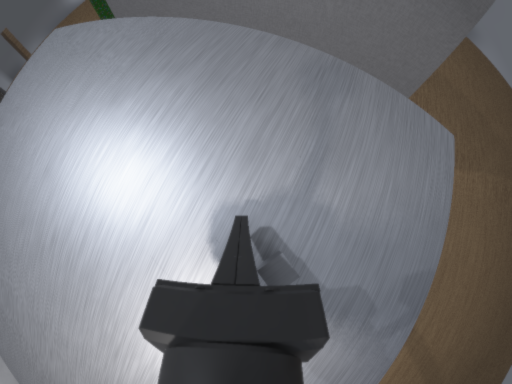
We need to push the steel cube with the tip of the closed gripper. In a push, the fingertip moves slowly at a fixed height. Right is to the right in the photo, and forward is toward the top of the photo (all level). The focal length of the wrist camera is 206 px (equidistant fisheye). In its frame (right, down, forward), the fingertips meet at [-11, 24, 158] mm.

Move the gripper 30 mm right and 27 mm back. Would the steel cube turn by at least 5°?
Yes.

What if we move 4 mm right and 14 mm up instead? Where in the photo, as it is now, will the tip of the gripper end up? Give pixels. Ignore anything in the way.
[246, 222]

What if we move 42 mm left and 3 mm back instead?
[189, 226]

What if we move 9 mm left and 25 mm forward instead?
[231, 191]

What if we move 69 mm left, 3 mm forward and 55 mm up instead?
[121, 208]

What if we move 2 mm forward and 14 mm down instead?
[243, 222]
